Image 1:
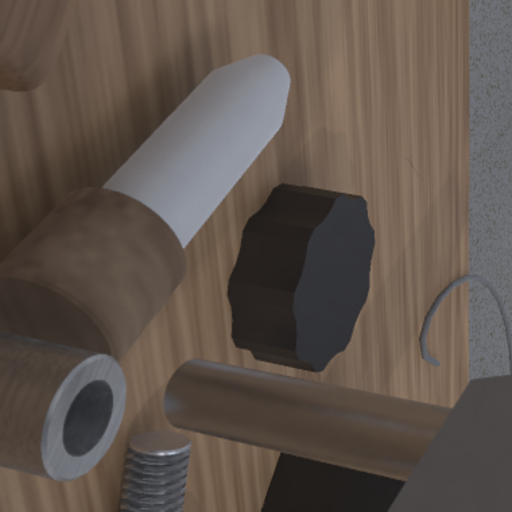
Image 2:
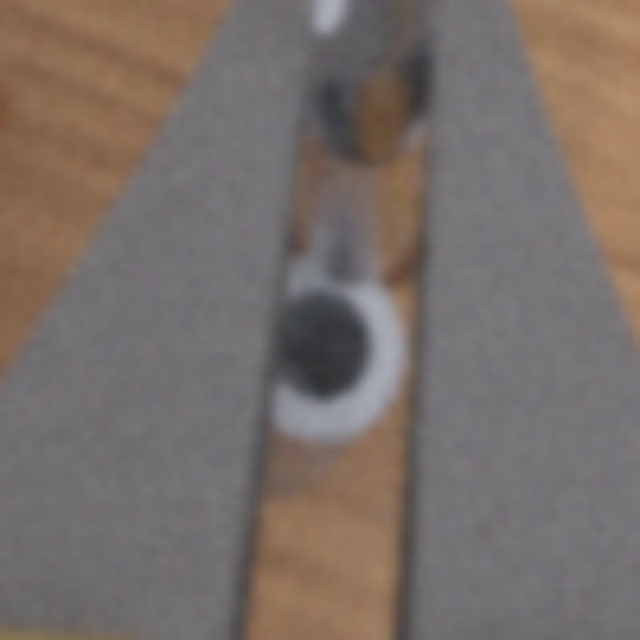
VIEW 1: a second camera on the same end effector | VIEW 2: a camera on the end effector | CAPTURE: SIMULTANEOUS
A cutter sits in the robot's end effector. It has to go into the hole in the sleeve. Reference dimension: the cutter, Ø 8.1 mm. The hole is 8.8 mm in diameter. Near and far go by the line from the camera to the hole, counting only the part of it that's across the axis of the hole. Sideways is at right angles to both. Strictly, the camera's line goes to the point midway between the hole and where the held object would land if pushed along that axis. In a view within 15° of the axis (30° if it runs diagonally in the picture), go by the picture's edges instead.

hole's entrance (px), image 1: [88, 417]
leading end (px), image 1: [184, 392]
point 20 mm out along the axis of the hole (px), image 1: [244, 454]
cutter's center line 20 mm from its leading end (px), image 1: [322, 421]
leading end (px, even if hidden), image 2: [354, 236]
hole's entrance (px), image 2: [322, 344]
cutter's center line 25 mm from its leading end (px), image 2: [361, 157]
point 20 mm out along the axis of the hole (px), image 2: [378, 272]
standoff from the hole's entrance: 9 mm
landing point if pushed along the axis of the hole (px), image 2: [332, 269]
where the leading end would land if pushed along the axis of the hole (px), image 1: [119, 377]

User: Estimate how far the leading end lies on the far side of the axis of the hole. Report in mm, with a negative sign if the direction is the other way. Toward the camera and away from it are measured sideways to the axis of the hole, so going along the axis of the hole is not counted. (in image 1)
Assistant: 3

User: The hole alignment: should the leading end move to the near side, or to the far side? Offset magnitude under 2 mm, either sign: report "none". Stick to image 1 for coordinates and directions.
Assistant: near side

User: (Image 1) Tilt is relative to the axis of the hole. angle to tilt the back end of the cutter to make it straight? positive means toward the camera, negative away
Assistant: -13°

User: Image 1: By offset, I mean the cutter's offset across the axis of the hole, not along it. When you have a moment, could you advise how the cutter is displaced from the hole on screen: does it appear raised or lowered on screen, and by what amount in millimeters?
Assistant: Raised, 5 mm

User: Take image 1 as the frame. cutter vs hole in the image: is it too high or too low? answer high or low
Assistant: high

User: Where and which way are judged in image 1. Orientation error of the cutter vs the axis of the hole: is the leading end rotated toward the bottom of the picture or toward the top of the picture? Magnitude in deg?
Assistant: 0 degrees
